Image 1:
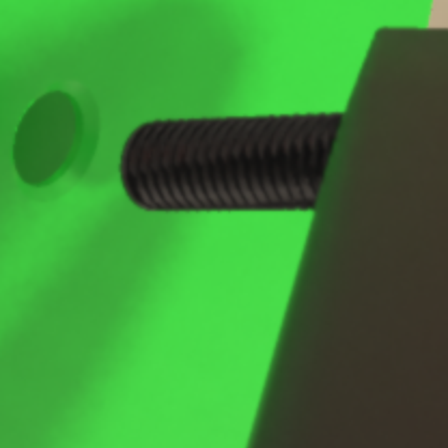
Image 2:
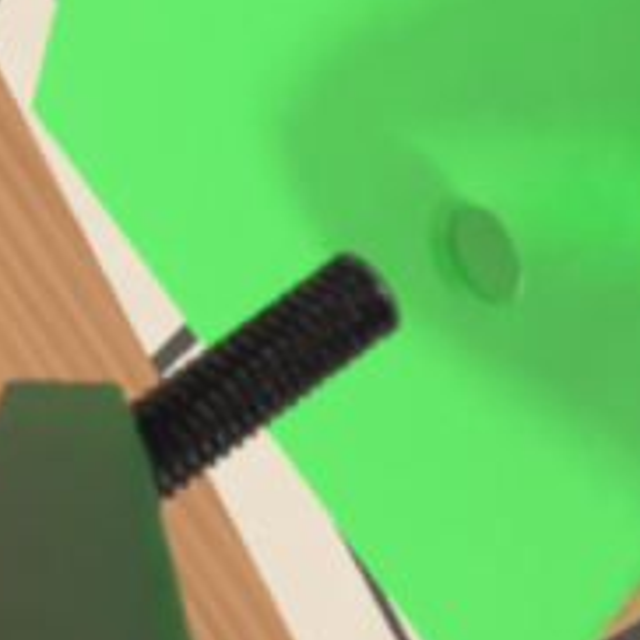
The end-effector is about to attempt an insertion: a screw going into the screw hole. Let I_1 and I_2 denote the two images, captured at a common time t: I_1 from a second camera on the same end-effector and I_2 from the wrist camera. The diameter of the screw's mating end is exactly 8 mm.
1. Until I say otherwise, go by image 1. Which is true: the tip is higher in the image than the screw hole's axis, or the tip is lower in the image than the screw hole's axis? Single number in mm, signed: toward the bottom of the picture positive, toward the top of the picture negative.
-0.2

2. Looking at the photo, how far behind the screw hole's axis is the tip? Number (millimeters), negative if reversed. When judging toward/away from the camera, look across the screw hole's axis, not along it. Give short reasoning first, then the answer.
Image 1: tip at x=151, y=165, screw hole at x=56, y=140
Image 2: tip at x=368, y=291, screw hole at x=474, y=258
Let g be the gap along the axis, d the offset away from image 1's camera, and s the offset downward in image 1
s ≈ -0.2 mm
In image 1 it looks 8.4 mm out along the axis: 0.75 g + 0.66 d = 8.4
In image 2 it looks -0.9 mm across the axis (down is positive): -0.96 d - 0.27 s = -0.9
Solving: g = 10.3 mm, d = 1.0 mm
Answer: 1.0

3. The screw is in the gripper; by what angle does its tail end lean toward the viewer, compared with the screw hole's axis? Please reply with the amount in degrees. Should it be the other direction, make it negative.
9
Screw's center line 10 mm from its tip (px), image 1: x=234, y=163
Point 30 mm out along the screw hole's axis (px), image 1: x=326, y=218
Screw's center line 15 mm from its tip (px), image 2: x=222, y=397
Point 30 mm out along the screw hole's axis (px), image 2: x=169, y=389
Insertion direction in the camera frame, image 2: [0.81, -0.29, 0.50]
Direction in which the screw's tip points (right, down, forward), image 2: [0.77, -0.51, 0.38]
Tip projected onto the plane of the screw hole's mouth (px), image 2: x=466, y=249
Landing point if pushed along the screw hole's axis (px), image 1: x=64, y=140
